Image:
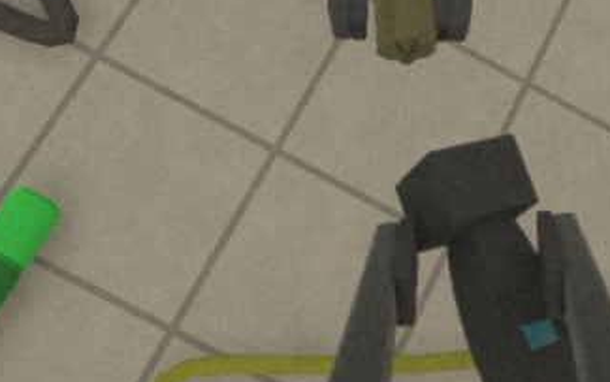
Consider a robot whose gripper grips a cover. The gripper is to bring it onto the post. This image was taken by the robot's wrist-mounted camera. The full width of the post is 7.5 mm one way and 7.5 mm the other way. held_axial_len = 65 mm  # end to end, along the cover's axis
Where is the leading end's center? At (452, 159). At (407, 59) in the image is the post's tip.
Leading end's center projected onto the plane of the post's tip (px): (445, 67)
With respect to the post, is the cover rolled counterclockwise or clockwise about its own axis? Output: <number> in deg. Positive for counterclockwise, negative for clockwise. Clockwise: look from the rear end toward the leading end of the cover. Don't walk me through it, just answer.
-21
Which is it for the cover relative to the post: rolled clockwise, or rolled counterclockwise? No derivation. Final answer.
Clockwise
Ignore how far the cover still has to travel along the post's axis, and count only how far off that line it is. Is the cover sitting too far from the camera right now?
Yes
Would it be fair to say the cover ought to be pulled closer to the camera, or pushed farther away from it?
pulled
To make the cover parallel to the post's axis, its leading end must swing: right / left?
Right
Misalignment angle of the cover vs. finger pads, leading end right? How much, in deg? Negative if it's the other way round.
-17
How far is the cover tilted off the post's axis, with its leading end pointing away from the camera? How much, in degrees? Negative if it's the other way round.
-1
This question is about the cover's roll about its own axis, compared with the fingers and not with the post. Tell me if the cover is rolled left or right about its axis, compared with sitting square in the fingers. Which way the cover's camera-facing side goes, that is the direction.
Right
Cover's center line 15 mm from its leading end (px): (494, 273)
